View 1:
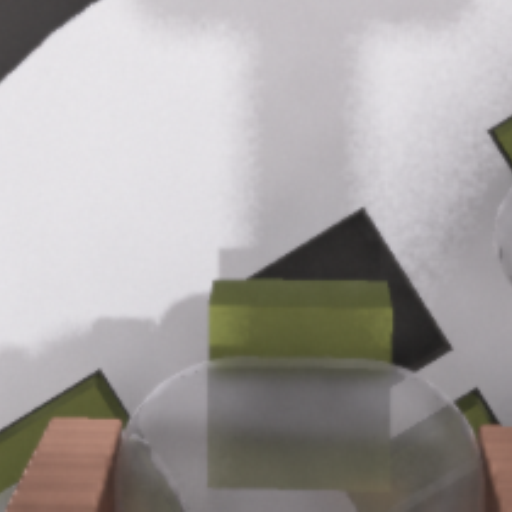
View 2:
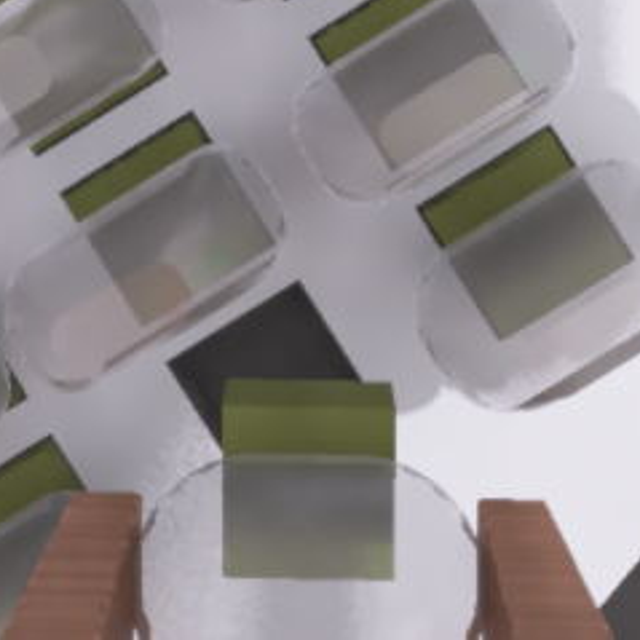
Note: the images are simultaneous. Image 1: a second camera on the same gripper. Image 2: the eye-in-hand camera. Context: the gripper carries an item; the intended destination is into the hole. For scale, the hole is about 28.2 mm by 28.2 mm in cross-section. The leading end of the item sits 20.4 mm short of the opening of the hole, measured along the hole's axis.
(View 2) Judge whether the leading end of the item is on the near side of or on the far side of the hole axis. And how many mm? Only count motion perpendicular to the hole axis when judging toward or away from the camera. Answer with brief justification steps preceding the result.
View 2: tip at (308, 457), hole at (274, 387)
View 1: tip at (299, 362), hole at (336, 321)
Let g be the gap along the axis, d the offset away from view 2's camera, and s the offset to the right in view 2
s ≈ 6.6 mm
In view 2 it looks 10.5 mm out along the axis: 0.41 g + 0.91 d - 0.03 s = 10.5
In view 1 it looks 5.7 mm out along the axis: 0.42 g - 0.9 d - 0.08 s = 5.7
Solving: g = 20.4 mm, d = 2.6 mm
=> 2.6 mm to the far side

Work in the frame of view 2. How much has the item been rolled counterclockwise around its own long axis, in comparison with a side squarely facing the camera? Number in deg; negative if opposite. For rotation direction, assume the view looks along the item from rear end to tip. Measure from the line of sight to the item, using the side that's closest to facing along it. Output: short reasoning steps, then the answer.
Across its tip, its midline runs from (231, 456) to (386, 458)
Square to the camera, that would run from (231, 456) to (386, 458)
So it's rolled about 0°
=> 0

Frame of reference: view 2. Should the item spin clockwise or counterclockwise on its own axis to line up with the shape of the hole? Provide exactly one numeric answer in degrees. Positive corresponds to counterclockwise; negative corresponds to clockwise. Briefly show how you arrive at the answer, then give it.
Across its tip, its midline runs from (231, 456) to (386, 458)
Matched to the hole, that would run from (243, 497) to (374, 417)
So it's rolled about 32° clockwise
=> 32
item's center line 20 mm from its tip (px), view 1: (299, 430)
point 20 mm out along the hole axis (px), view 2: (270, 439)
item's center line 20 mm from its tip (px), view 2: (308, 524)
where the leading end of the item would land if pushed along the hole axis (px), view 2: (308, 403)
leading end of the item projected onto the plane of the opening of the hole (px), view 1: (300, 305)
